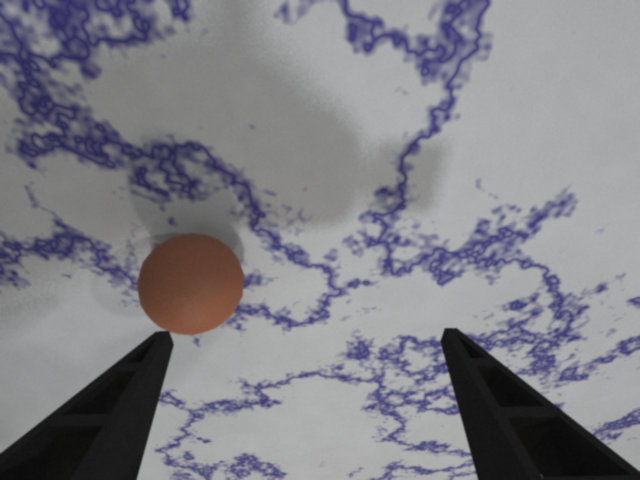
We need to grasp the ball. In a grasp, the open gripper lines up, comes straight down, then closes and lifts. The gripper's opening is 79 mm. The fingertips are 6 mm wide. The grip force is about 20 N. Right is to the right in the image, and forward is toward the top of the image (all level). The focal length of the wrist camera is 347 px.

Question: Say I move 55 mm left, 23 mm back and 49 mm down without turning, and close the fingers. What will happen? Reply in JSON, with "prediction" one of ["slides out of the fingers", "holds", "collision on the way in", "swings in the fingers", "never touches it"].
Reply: {"prediction": "holds"}

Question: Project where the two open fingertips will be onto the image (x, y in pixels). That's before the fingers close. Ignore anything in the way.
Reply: (94, 283) and (275, 282)
